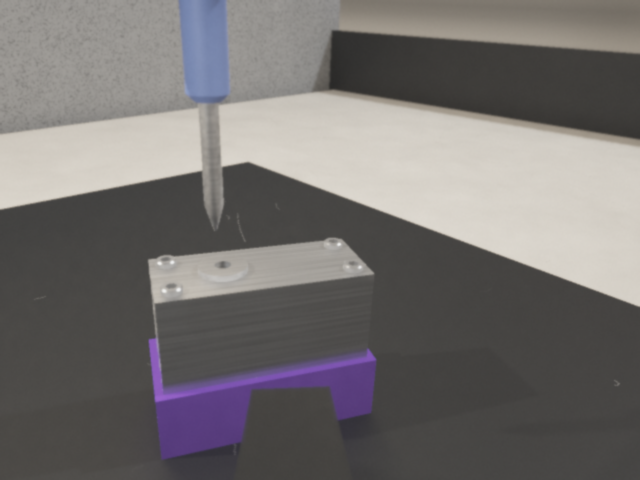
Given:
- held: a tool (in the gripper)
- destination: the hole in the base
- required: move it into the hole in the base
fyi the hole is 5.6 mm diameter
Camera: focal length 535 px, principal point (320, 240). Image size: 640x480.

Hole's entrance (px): (222, 264)
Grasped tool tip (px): (215, 230)
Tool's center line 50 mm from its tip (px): (204, 39)
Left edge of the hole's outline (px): (214, 265)
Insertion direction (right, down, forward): [-0.04, 0.91, 0.40]
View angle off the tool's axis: 66.9°
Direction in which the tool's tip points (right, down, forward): [-0.03, 0.91, 0.41]
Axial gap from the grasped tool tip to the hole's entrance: 21 mm
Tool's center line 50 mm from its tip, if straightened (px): (207, 39)
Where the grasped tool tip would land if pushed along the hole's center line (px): (218, 296)

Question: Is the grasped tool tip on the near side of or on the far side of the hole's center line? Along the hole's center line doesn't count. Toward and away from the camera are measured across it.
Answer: Near side

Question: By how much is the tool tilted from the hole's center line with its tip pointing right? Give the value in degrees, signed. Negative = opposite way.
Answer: 0.7
